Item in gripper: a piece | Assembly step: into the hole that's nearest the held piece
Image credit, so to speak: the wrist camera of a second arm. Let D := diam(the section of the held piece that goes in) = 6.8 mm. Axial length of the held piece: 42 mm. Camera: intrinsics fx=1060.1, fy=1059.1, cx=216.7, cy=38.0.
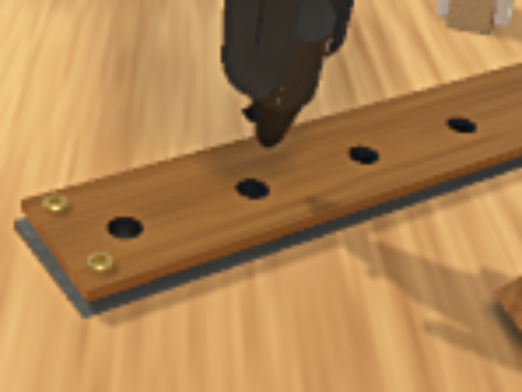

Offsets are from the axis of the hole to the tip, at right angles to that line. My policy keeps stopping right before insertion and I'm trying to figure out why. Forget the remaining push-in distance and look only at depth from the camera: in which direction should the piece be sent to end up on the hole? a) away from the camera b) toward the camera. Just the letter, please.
b
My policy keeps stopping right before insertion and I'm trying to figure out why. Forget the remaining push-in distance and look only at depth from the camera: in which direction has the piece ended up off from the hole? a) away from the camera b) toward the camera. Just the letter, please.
a
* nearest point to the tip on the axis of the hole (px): [257, 149]
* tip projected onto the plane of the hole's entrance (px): [261, 181]
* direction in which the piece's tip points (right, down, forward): [-0.10, 0.67, 0.74]
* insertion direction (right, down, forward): [-0.09, 0.88, 0.47]
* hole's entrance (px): [252, 188]
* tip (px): [267, 142]
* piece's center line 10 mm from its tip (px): [273, 114]
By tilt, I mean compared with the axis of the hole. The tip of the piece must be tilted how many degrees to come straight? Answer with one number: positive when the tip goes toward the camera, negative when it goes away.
+19°
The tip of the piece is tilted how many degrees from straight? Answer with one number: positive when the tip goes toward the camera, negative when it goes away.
-19°
